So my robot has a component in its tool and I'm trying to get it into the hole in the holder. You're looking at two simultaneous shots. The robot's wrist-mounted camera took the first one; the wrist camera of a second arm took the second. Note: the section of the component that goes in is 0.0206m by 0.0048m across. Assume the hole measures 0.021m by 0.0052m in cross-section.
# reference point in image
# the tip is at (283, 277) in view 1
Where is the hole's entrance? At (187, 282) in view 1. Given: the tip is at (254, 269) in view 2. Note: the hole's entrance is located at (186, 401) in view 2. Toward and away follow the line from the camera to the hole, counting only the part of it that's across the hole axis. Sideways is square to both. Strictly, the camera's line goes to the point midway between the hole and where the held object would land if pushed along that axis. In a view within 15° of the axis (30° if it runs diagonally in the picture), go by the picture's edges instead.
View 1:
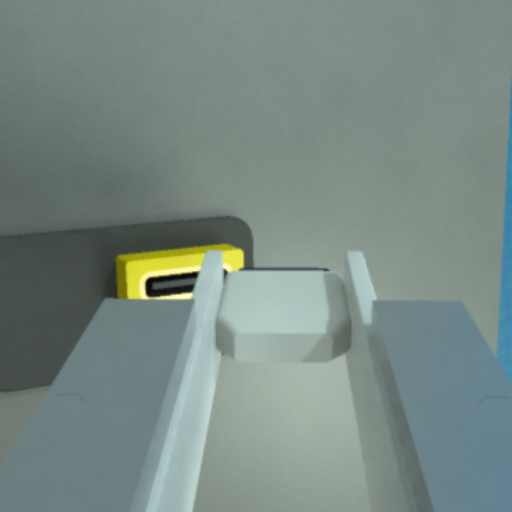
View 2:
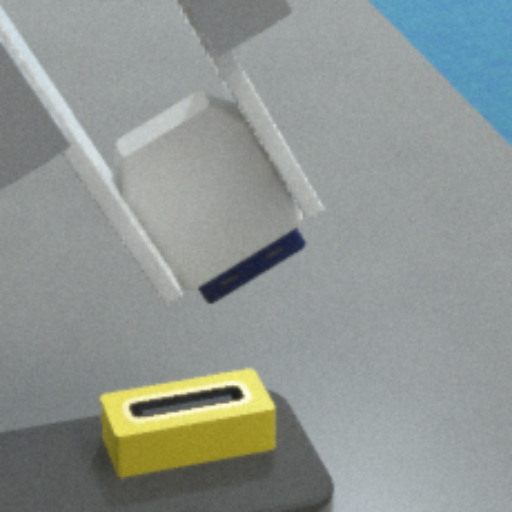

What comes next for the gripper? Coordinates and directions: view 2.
Swing the component's rear end 24° to the right and 14° further from the camera, pivoting on its tip. Move the component 12.5 mm to the left and 7.6 mm nearer to the camera. Then push it straight in.
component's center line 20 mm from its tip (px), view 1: (283, 311)
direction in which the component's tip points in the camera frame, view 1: [-0.01, -0.29, 0.96]
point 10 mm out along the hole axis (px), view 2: (185, 353)
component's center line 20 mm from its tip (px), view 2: (206, 193)
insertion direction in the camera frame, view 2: [0.03, 0.94, 0.35]
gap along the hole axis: 22.6 mm
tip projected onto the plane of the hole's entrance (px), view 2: (255, 376)
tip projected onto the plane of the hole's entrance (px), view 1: (241, 260)
